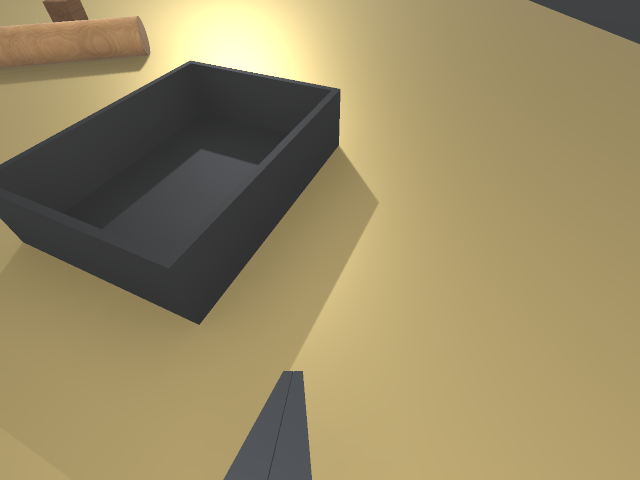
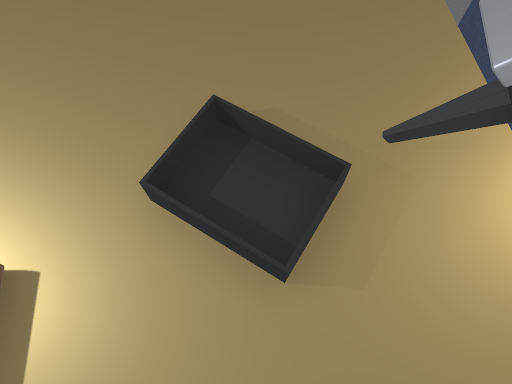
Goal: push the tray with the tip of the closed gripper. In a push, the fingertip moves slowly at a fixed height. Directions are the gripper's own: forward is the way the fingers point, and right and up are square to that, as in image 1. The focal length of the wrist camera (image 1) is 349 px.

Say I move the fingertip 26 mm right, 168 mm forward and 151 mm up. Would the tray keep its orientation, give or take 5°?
Yes.
